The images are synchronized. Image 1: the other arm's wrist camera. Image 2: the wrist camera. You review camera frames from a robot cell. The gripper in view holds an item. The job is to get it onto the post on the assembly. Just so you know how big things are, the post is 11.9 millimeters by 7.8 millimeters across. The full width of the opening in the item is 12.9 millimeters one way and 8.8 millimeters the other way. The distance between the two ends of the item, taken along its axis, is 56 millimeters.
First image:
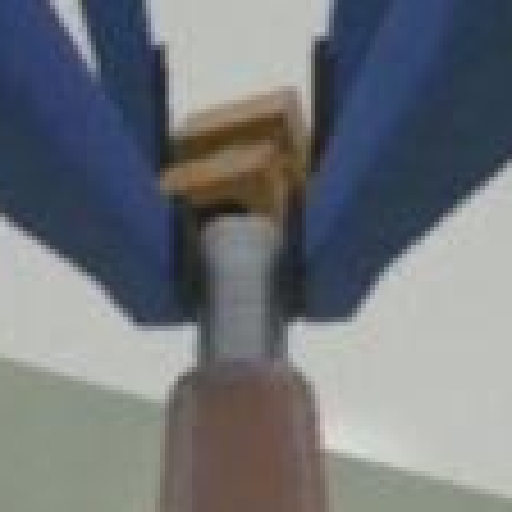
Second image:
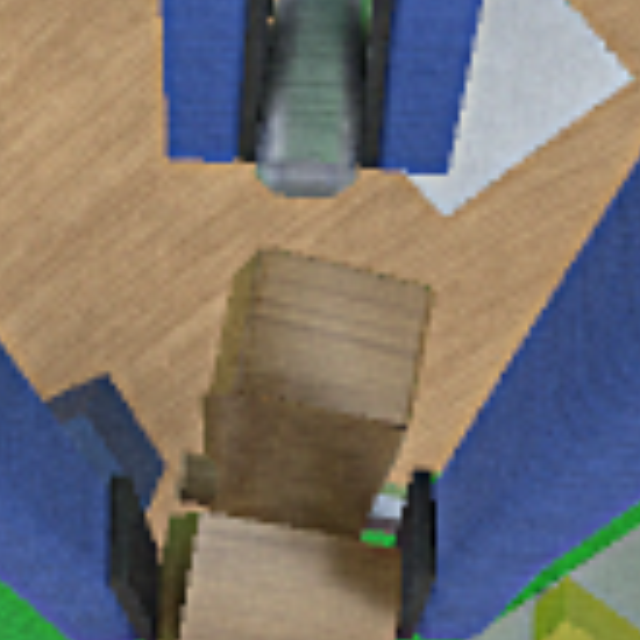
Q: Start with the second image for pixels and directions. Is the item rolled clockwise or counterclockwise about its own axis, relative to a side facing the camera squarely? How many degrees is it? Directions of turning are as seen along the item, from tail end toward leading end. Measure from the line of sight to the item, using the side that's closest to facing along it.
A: 13° clockwise

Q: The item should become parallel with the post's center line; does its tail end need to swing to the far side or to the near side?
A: near side

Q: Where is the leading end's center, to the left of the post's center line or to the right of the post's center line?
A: right

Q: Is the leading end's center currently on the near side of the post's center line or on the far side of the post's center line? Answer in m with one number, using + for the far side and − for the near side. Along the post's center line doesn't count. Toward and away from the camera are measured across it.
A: 0.003

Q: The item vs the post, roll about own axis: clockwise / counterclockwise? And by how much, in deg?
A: 16° clockwise

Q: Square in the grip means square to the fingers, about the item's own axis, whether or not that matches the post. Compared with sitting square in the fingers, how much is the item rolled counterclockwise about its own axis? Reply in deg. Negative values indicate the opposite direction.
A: -14
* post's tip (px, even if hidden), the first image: [241, 233]
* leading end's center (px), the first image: [218, 227]
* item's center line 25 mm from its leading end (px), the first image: [237, 185]
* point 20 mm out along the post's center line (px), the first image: [242, 181]
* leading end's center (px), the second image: [331, 279]
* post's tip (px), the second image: [304, 190]
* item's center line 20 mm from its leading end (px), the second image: [299, 445]
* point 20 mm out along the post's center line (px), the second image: [290, 349]
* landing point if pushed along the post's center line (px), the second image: [337, 205]
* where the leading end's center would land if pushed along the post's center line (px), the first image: [216, 254]

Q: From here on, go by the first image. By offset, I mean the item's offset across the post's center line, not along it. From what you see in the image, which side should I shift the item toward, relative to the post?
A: The right

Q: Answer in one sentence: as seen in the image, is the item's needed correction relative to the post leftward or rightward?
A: Its needed correction is rightward.

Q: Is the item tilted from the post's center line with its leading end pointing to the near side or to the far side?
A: near side

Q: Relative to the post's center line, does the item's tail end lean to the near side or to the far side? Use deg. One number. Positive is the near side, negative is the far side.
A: -8
